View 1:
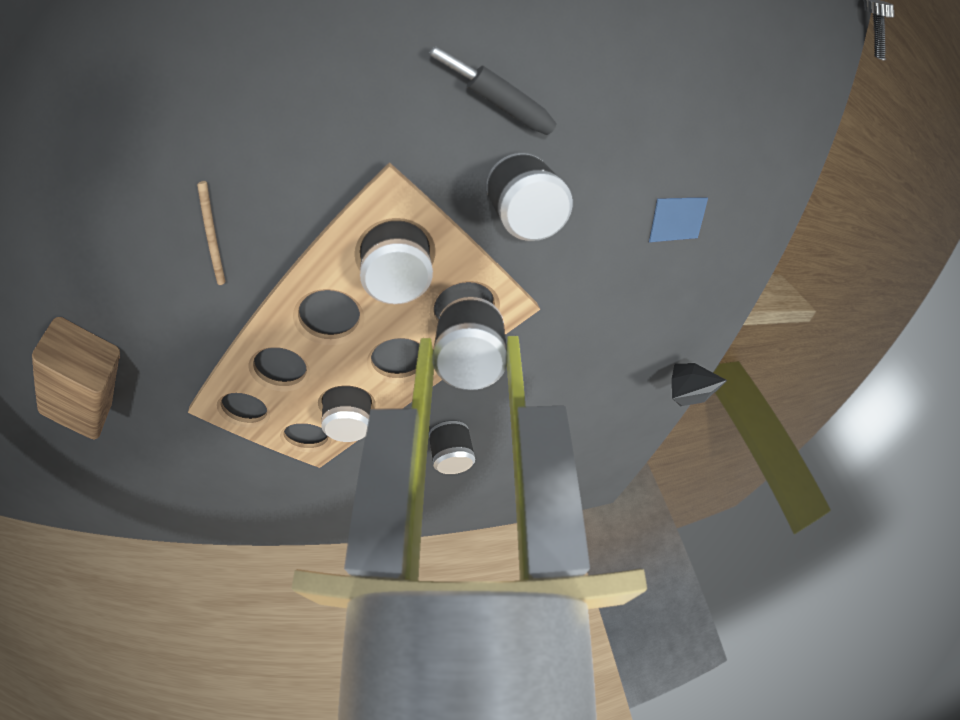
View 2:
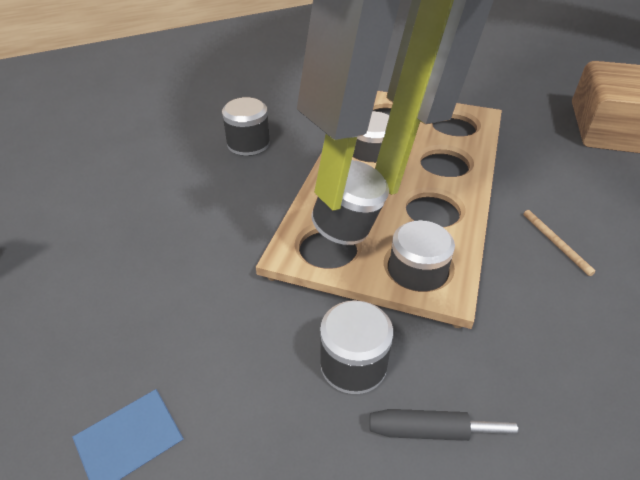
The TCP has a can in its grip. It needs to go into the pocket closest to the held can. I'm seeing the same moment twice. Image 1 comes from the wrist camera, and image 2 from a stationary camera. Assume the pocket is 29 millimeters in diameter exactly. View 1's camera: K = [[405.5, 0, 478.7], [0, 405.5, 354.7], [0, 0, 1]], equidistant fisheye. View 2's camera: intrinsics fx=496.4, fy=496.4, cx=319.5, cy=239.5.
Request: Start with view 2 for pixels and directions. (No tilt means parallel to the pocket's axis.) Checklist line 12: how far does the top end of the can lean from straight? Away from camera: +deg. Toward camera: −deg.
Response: -3°

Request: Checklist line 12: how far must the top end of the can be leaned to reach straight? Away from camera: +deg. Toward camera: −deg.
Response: 3°

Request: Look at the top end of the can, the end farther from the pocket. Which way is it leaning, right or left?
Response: Right

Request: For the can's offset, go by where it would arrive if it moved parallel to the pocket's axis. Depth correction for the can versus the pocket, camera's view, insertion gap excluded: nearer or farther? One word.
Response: farther
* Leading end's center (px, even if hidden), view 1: (471, 324)
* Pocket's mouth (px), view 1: (465, 310)
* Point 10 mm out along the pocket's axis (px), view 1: (469, 324)
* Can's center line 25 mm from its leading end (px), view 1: (469, 359)
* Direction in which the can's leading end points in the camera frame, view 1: [0.00, -0.57, 0.82]
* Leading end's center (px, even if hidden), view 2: (339, 224)
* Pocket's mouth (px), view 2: (328, 244)
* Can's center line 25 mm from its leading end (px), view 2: (357, 184)
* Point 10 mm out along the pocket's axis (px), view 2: (328, 228)
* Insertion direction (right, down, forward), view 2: [0.00, 0.72, 0.70]
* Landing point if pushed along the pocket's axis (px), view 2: (338, 253)
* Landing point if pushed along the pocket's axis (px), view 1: (463, 297)

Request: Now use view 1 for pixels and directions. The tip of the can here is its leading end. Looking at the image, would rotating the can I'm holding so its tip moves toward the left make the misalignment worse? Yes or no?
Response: No
